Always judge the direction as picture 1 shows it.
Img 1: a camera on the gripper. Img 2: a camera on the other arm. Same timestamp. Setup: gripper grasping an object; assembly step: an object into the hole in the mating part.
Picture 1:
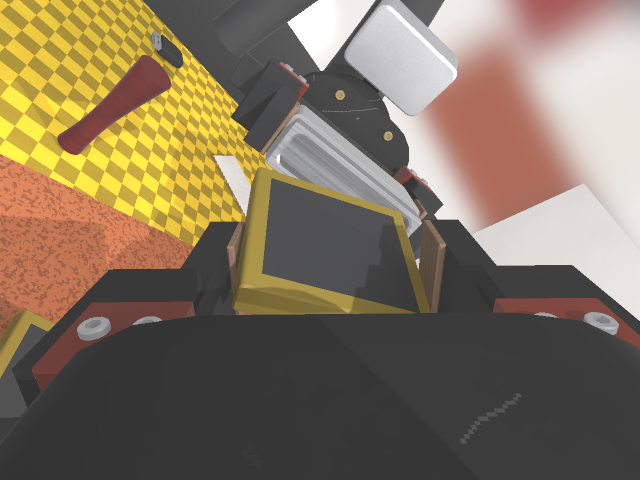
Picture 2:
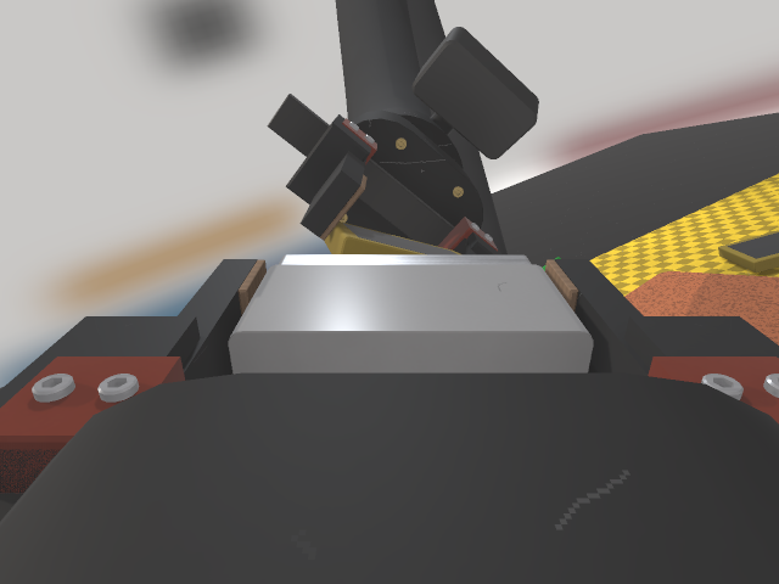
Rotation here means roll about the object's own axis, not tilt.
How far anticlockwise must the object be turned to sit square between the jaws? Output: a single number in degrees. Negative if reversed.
23
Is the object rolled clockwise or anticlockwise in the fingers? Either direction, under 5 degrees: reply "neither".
Clockwise
